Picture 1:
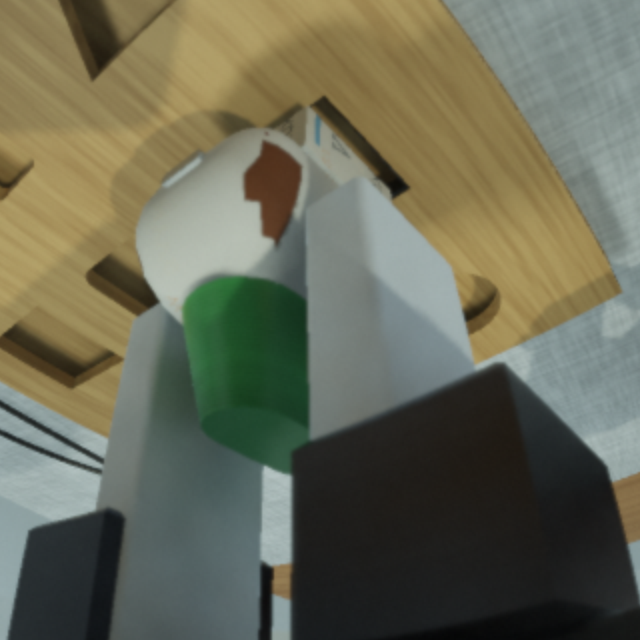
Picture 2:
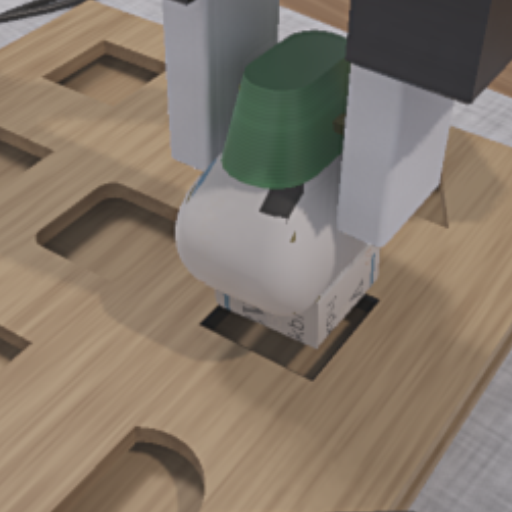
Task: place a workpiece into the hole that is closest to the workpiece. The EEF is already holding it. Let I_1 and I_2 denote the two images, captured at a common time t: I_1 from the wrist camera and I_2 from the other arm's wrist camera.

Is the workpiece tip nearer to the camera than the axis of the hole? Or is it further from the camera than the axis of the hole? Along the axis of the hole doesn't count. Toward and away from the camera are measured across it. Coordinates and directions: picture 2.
Further
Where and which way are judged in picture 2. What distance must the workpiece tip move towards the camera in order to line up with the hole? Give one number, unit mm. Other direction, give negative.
3
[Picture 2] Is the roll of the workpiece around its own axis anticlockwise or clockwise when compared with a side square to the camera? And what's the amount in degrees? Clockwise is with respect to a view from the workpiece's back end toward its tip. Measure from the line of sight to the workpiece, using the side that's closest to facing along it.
32.1° clockwise
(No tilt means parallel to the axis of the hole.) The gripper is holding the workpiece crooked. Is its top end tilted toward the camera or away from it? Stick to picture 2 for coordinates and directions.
away
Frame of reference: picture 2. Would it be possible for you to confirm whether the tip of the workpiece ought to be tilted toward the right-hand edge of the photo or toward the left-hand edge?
It ought to be tilted toward the left-hand edge.
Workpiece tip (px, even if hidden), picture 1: (299, 178)
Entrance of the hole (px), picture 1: (314, 181)
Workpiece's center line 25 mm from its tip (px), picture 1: (292, 286)
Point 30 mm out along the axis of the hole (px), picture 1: (316, 309)
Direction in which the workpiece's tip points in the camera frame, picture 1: [0.07, -0.69, 0.72]
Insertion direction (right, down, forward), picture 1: [0.03, -0.67, 0.74]
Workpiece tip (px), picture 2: (297, 294)
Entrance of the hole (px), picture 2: (291, 311)
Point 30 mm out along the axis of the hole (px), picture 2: (295, 189)
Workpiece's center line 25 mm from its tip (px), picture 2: (298, 190)
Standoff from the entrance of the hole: 2 mm
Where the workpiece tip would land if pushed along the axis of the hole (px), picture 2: (297, 301)
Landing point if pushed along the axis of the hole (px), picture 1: (300, 172)
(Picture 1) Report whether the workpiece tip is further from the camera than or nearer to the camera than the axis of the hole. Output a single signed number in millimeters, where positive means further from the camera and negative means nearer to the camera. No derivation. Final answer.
-2
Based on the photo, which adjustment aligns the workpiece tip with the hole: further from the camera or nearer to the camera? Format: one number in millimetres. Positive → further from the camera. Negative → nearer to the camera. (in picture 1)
2
